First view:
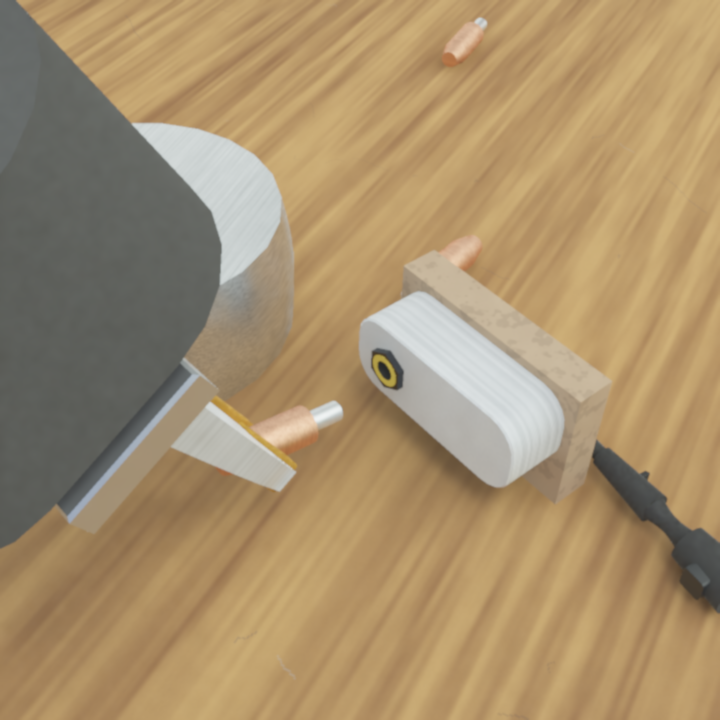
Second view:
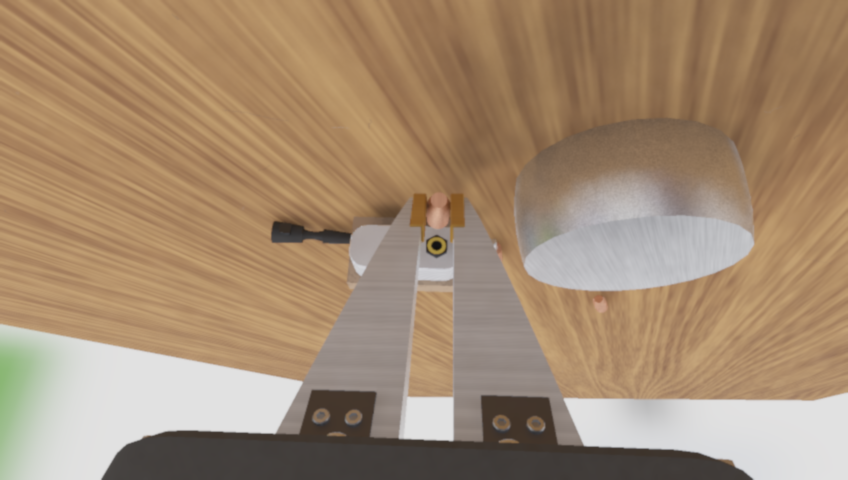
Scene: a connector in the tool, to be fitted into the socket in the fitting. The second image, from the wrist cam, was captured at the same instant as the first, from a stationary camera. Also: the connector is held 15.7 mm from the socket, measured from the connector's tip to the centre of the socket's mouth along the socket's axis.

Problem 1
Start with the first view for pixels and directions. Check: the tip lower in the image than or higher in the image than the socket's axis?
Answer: lower
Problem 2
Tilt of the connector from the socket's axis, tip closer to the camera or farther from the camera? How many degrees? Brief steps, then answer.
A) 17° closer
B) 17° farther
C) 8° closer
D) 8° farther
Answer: If it were straight, the connector would be seen about 65° from end-on
It's seen about 57° from end-on
Its back end leans 65 - 57 = 8° closer to the camera, so its tip points farther from the camera
=> D
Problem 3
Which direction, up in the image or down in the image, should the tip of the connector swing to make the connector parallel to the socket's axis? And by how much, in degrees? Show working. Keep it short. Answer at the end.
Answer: Tip at (338, 409)
20 mm back along its center line: (277, 437)
If it were straight, that would be at (276, 445)
The difference has a component of 7.1 px up in the image
At about 3.95 px/mm, that's 7.1 / 3.95 = 1.8 mm
Its back end leans asin(1.8 / 20) = 5° that way, so its tip points down in the image
=> 5° up
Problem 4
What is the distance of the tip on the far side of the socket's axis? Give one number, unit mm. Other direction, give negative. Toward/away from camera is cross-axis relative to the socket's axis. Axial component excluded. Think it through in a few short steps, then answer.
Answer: The first view: tip at (338, 409), socket at (384, 370)
The second view: tip at (437, 224), socket at (436, 245)
Let g be the gap along the axis, d the offset away from the first view's camera, and s the offset downward in the first view
s ≈ 2.9 mm
In the first view it looks 15.6 mm out along the axis: 0.88 g + 0.47 d = 15.6
In the second view it looks 10.3 mm out along the axis: 0.38 g + 0.77 d + 0.51 s = 10.3
Solving: g = 15.8 mm, d = 3.7 mm
=> 3.7
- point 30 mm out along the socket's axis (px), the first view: (294, 422)
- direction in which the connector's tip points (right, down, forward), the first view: [0.76, -0.32, 0.57]
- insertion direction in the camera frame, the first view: [0.77, -0.44, 0.46]
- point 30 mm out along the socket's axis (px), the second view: (438, 220)
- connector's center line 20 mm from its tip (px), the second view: (438, 212)
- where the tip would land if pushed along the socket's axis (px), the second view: (436, 237)
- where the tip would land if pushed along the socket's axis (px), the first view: (383, 383)
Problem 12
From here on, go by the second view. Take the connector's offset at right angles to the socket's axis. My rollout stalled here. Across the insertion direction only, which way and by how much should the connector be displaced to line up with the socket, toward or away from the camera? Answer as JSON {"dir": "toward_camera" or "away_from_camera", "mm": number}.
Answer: {"dir": "toward_camera", "mm": 4.7}
